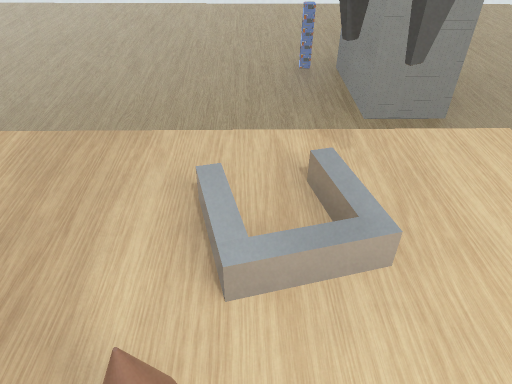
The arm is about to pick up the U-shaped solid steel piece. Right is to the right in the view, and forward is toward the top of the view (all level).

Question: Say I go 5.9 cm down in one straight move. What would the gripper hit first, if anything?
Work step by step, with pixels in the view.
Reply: Path of the gripper's tip: (379, 50) to (364, 124)
Height above the table: 11.1 cm to 5.3 cm
Nothing is in the way.
Answer: Nothing
